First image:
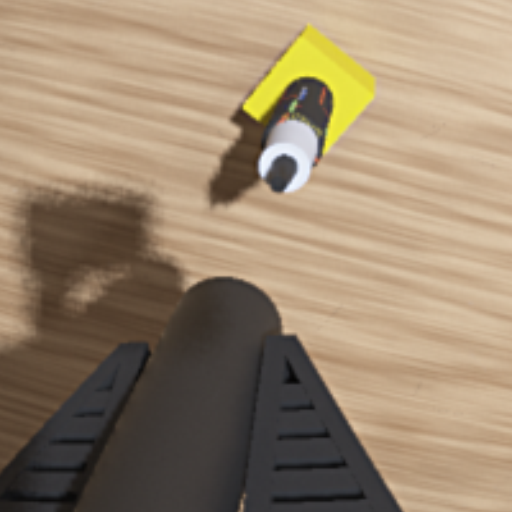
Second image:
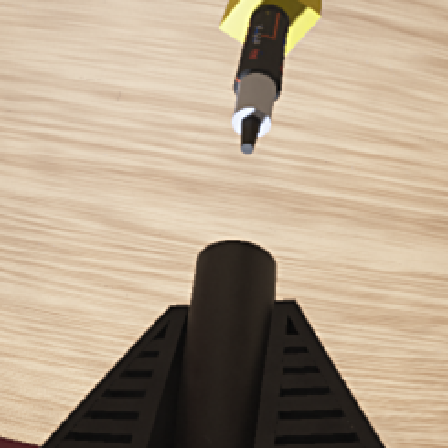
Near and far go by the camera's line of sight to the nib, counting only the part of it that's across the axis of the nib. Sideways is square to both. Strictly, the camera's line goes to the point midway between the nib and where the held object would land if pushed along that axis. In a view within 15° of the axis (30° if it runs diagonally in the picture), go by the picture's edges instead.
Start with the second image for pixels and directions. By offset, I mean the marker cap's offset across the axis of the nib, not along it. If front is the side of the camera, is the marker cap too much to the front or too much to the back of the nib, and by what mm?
Too much to the front, 6.8 mm.
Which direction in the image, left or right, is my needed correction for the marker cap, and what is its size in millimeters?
Left, 1.2 mm
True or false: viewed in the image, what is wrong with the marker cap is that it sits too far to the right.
True
